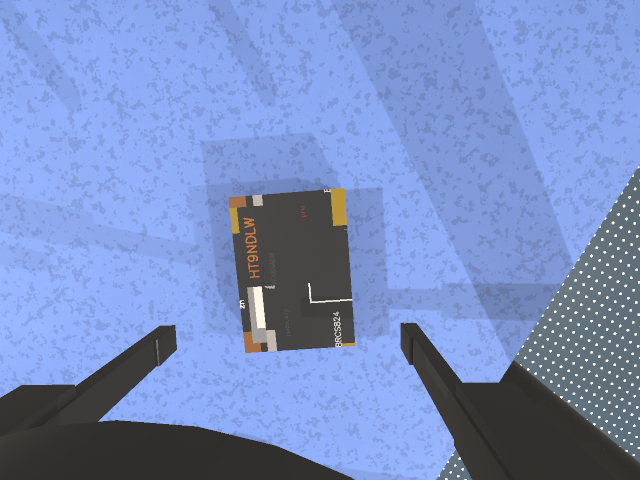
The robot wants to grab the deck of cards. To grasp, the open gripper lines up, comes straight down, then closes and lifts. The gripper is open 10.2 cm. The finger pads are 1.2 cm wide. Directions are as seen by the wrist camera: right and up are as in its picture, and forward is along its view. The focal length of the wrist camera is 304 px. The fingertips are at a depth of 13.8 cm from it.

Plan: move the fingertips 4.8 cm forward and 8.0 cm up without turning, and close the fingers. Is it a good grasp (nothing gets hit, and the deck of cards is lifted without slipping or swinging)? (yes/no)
no

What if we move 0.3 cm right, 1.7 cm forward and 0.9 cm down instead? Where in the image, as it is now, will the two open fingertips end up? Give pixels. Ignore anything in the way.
(198, 343) and (398, 341)

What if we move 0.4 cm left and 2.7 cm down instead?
(168, 396) and (391, 395)

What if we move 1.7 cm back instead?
(157, 350) and (411, 348)

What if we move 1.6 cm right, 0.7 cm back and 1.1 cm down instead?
(205, 367) and (441, 365)
